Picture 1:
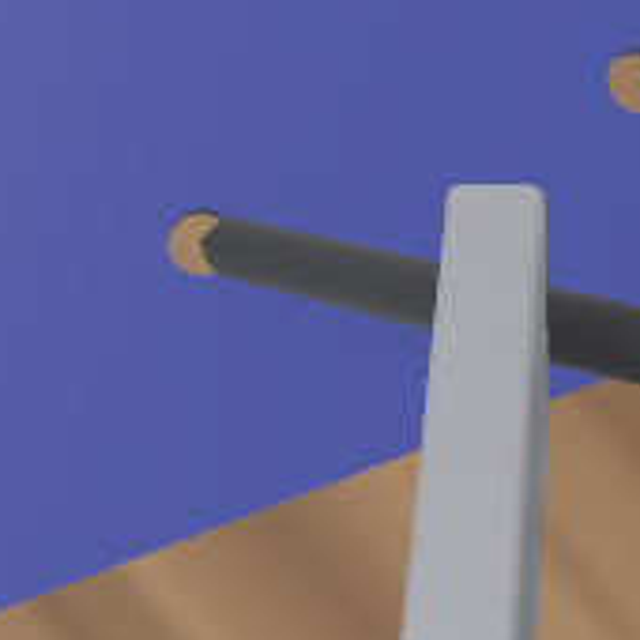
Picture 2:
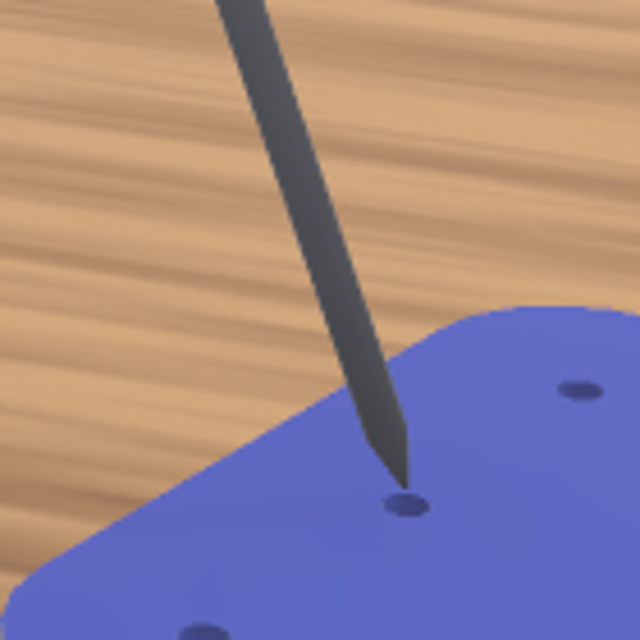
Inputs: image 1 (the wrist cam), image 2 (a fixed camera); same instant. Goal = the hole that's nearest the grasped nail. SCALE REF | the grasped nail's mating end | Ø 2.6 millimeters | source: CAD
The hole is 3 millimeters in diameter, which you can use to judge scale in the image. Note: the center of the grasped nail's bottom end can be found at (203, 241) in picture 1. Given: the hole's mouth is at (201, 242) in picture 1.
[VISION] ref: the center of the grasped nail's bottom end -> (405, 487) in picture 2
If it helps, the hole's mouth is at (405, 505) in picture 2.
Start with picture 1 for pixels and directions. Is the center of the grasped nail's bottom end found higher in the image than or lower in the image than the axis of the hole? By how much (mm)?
0.1 mm lower

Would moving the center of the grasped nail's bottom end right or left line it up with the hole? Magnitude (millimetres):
0.1 mm left

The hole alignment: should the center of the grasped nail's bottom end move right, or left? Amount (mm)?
0.1 mm left

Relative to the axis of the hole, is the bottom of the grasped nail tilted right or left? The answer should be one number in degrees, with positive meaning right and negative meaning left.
-18

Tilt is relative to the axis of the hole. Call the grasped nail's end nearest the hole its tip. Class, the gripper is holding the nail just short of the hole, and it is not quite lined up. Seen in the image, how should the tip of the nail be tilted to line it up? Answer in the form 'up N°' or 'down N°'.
down 9°

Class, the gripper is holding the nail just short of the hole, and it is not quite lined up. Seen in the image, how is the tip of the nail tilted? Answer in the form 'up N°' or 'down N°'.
up 9°
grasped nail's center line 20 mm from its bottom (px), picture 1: (368, 280)
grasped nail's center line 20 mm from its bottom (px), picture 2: (306, 198)
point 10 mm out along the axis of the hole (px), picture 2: (417, 353)
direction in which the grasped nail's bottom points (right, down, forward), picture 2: [0.33, 0.84, 0.43]
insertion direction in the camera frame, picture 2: [-0.02, 0.90, 0.43]
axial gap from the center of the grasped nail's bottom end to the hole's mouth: 1.1 mm
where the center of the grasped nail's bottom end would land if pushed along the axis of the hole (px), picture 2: (404, 504)
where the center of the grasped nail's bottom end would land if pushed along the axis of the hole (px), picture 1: (203, 243)
